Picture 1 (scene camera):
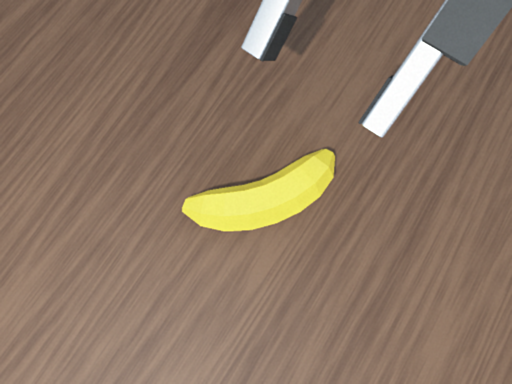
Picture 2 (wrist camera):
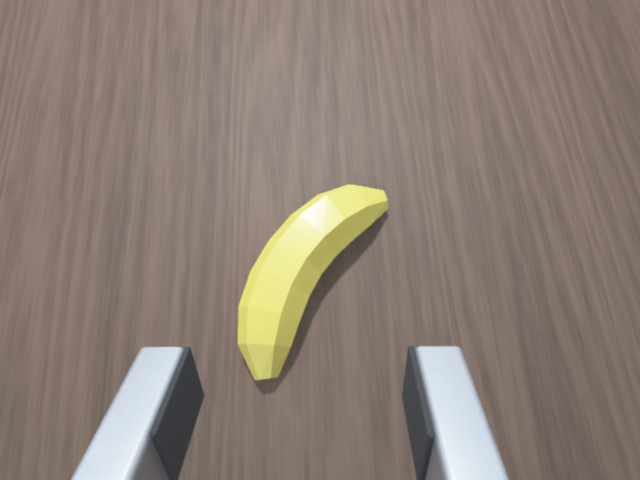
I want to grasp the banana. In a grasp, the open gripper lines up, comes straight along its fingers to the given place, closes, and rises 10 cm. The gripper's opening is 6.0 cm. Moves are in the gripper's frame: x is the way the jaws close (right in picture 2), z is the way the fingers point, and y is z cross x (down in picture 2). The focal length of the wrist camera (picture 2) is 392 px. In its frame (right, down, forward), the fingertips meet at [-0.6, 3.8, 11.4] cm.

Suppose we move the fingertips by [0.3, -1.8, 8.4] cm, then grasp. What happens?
The fingers miss it, and close on air.

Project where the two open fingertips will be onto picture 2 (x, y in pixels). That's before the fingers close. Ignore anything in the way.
[251, 192] and [385, 190]
